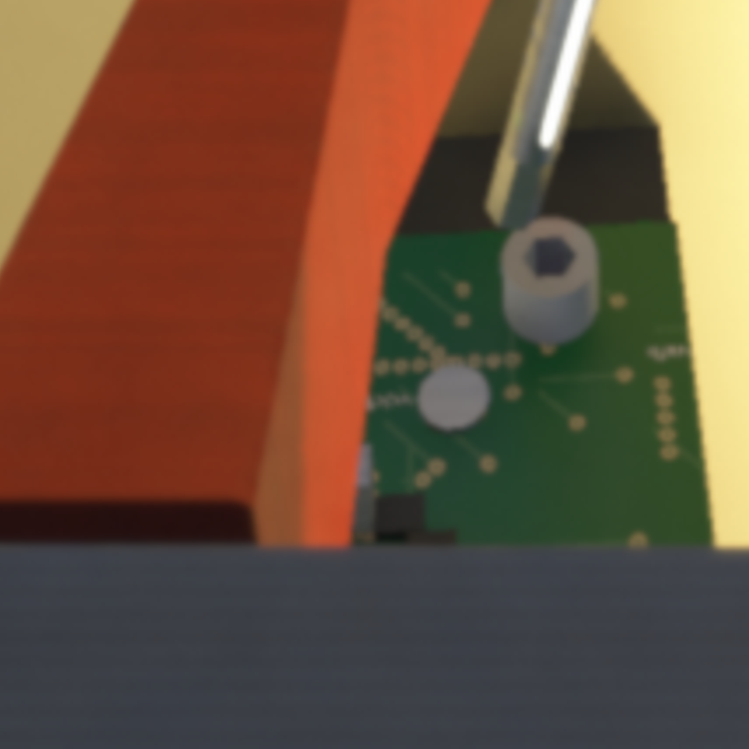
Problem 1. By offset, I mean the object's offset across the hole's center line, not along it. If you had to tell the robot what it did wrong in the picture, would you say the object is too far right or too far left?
I'd say it's too far left.
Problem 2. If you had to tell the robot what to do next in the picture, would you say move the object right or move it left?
I'd say move it right.
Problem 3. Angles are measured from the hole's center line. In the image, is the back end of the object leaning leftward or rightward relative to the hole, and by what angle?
Rightward, 12.2°
